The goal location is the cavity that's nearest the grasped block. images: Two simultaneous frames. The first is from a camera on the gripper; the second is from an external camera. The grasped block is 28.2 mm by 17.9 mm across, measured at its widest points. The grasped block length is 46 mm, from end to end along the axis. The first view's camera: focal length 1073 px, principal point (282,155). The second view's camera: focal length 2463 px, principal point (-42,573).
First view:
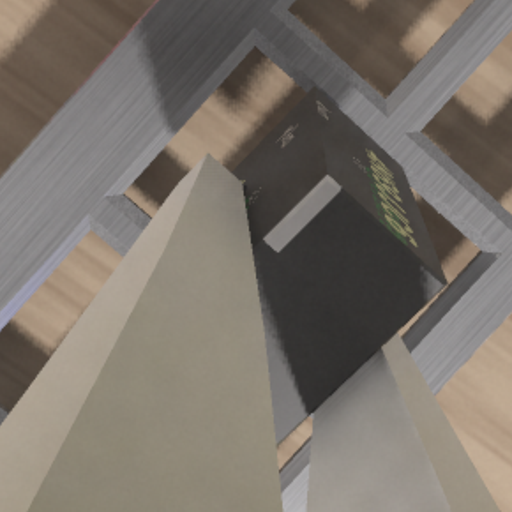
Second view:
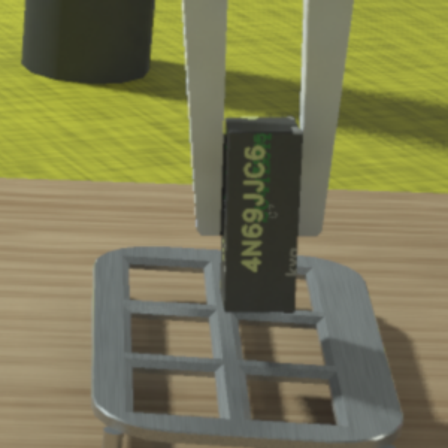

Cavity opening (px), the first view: (238,165)
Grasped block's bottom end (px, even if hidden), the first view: (292,193)
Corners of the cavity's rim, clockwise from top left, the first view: (255,45), (354,135), (222,282), (121,195)
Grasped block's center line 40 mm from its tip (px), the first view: (296,301)
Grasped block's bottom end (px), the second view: (256,302)
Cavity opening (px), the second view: (281,337)
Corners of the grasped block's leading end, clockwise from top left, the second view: (221,291), (286,292), (293,313), (225,312)
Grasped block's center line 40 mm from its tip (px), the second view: (261,146)
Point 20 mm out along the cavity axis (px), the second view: (289,264)
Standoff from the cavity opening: 10 mm
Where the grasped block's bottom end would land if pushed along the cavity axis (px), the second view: (252,340)
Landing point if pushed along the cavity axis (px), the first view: (288,183)
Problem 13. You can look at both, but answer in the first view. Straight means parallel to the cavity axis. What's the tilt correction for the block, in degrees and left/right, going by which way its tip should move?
4° left
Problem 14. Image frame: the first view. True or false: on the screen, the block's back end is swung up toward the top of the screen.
False
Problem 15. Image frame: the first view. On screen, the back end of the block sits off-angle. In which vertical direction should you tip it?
Up
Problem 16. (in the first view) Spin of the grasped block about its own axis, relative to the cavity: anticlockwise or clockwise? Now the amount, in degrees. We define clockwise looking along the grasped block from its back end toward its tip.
Clockwise, 1 deg
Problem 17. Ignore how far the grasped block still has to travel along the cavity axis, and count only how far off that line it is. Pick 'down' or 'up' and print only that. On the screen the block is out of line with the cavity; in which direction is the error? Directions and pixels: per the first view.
down
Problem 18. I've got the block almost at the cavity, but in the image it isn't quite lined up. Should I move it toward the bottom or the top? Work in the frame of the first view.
top
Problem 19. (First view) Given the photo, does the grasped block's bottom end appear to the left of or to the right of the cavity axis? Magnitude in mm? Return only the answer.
Right, 8 mm
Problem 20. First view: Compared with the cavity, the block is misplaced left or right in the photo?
Right
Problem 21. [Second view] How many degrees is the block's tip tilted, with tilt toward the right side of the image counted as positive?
4°
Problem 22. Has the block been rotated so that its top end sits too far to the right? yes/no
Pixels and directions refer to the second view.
no
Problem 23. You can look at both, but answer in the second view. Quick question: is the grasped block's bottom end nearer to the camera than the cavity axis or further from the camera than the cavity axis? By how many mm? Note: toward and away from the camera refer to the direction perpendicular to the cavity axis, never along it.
Nearer, 4 mm
